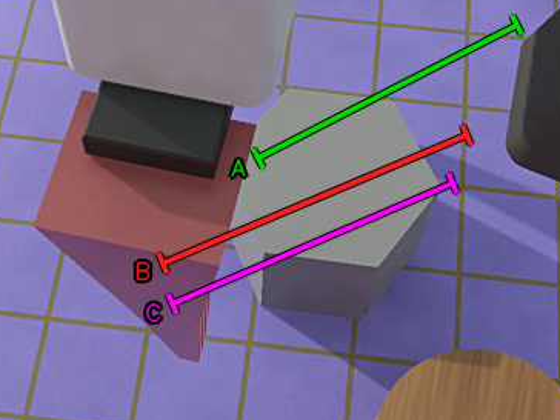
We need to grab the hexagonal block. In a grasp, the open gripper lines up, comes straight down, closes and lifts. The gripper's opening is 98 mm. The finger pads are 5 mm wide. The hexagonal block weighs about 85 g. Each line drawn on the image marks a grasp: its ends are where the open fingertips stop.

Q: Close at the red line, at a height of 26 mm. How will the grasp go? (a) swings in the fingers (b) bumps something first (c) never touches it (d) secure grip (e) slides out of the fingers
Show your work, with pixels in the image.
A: Open fingertips: (162, 263) and (466, 135)
Way in: clear.
The fingers overlap it by 13 mm from their tips.
Width at the pads: 52 mm
Once gripped, the pads press on it head-on.
Weight: about 85 g
Center of mass: (325, 205), 1 mm horizontally from the middle of where it's gripped
The pads can hold that.
Answer: d
